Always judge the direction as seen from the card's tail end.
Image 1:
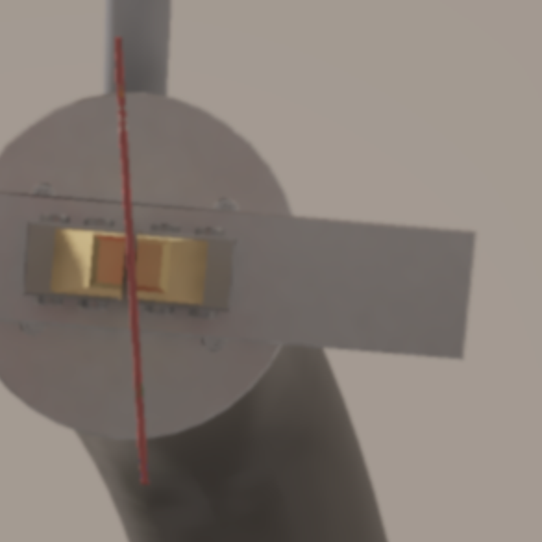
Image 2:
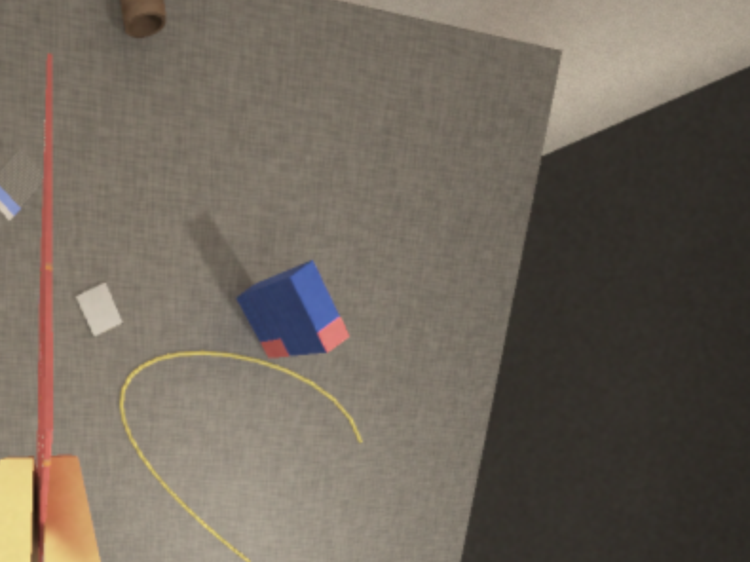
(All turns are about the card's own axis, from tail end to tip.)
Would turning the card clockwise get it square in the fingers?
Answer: no
